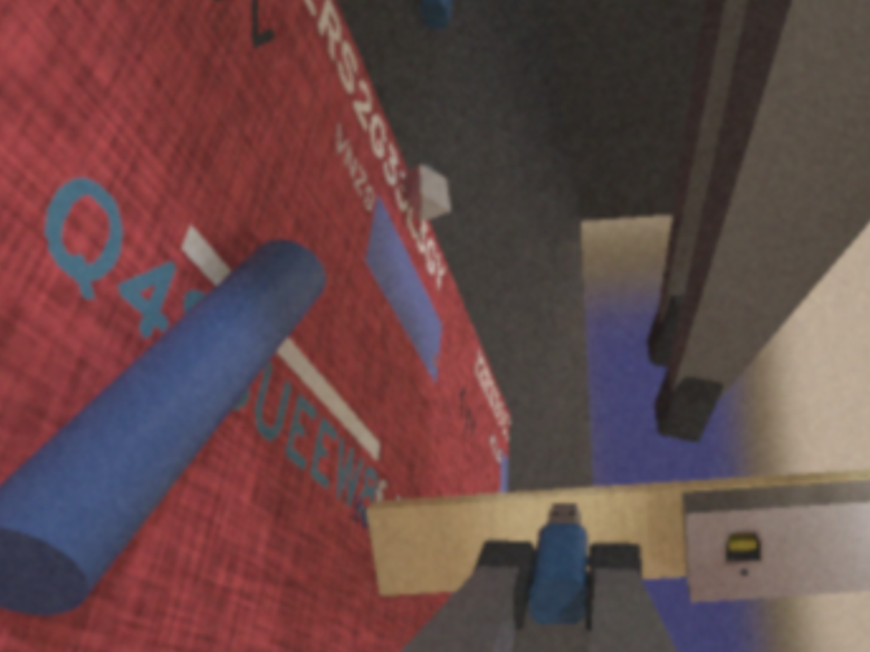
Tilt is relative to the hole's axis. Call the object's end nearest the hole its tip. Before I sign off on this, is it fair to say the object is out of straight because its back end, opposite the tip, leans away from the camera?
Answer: Yes

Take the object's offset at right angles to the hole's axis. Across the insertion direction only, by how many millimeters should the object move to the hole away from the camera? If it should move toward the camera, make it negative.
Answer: +14.5 mm

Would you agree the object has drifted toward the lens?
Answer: Yes

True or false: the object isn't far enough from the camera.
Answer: True

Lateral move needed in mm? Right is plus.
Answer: 41.8 mm

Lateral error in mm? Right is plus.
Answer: -41.8 mm

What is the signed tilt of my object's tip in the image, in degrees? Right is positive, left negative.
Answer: -2°

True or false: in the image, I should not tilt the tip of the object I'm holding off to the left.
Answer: True

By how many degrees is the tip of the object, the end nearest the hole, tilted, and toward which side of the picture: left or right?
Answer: 2° to the left
